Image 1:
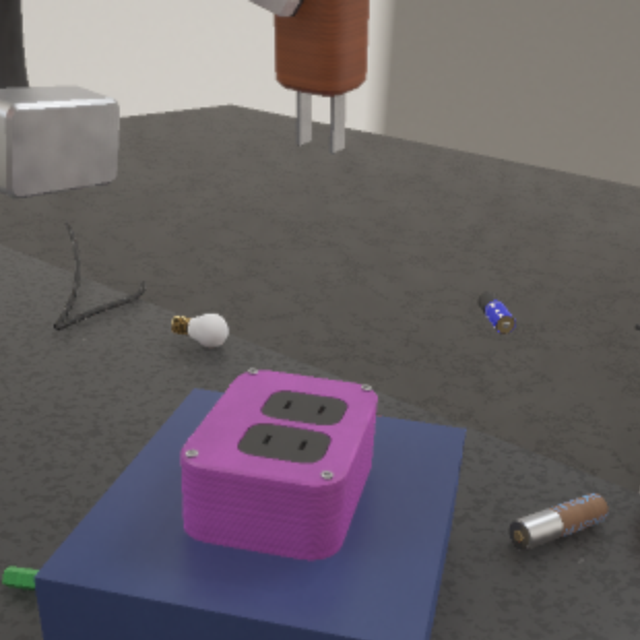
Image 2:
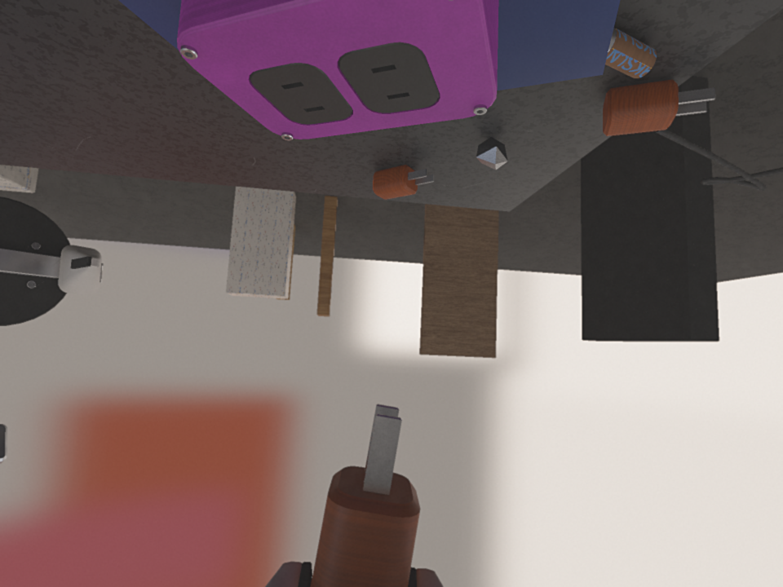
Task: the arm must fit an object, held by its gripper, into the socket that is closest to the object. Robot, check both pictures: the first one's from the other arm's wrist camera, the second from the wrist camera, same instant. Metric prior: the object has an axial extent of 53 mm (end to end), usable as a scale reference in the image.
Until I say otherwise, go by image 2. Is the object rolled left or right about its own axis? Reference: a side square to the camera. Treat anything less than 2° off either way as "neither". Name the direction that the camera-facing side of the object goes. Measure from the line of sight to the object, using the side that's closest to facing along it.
right
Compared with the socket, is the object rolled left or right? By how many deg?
right, 21°
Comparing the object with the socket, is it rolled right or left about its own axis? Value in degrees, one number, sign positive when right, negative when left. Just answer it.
21
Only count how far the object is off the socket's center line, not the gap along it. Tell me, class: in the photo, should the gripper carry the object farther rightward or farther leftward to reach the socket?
It should carry it farther leftward.
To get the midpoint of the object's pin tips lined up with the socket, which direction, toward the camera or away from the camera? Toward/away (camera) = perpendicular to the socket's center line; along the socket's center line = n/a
away
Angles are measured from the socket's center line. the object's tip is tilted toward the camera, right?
yes
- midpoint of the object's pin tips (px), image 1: (320, 147)
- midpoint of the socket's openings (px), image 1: (304, 407)
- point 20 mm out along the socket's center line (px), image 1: (307, 357)
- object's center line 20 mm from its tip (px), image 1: (321, 80)
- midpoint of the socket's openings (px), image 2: (391, 83)
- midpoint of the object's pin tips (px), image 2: (388, 410)
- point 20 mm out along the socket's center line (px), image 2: (387, 150)
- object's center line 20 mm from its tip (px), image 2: (374, 490)
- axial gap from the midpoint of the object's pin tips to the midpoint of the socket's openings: 90 mm
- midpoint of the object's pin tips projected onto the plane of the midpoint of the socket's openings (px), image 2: (404, 82)
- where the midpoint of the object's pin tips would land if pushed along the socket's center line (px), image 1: (308, 403)
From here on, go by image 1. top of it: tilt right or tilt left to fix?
right
